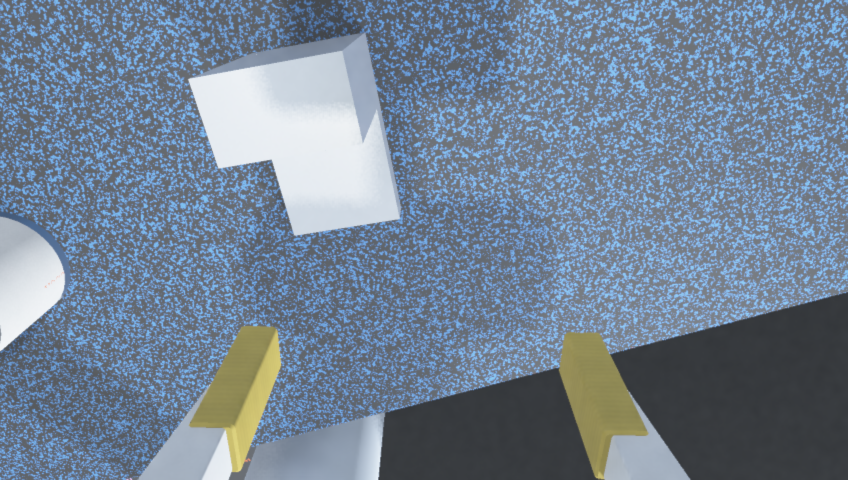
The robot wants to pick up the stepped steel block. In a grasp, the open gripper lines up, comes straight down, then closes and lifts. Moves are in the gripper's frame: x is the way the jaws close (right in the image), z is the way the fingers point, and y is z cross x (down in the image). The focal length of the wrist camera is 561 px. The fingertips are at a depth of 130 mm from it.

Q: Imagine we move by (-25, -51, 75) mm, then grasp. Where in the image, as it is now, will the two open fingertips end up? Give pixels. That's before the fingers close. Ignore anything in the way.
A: (243, 70) and (449, 74)

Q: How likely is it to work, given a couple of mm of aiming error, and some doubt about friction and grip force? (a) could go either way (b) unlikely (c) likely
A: b
